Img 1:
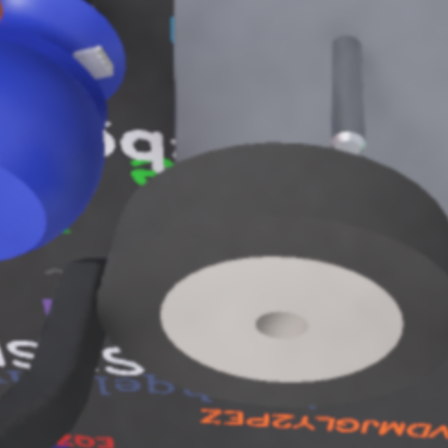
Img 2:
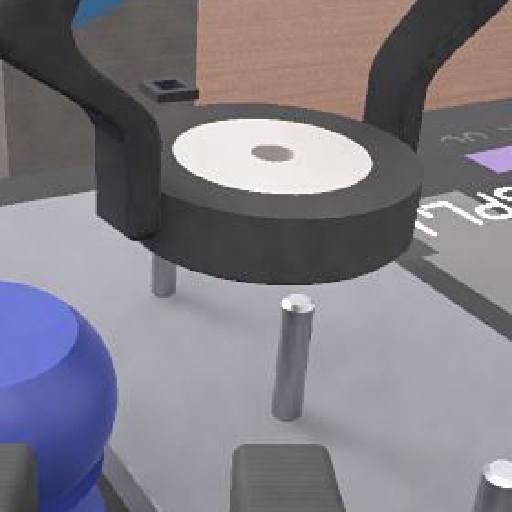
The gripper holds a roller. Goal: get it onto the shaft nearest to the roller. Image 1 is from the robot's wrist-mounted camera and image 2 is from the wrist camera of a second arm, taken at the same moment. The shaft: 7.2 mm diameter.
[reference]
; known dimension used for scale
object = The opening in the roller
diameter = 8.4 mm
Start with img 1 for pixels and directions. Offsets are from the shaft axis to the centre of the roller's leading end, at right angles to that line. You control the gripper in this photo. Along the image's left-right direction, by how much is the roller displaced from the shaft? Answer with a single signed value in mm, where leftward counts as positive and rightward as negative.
+10.8 mm
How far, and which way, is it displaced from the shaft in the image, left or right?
10.8 mm left
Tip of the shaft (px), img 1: (348, 148)
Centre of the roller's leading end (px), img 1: (286, 249)
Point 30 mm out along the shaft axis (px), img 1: (350, 293)
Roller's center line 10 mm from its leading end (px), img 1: (282, 306)
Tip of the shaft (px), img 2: (298, 299)
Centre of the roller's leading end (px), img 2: (267, 215)
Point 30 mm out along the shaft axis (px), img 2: (312, 170)
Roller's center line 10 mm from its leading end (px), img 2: (271, 168)
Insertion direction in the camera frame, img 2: [-0.08, 0.85, 0.53]
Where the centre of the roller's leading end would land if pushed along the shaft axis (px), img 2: (259, 313)
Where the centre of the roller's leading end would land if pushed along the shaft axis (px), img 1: (293, 147)
